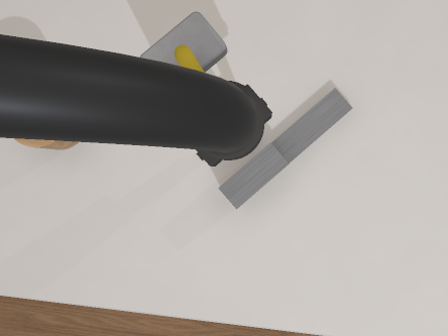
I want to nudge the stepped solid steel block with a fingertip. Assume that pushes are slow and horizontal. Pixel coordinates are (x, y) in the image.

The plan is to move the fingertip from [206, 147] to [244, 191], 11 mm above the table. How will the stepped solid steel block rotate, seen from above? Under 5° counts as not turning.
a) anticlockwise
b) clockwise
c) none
a
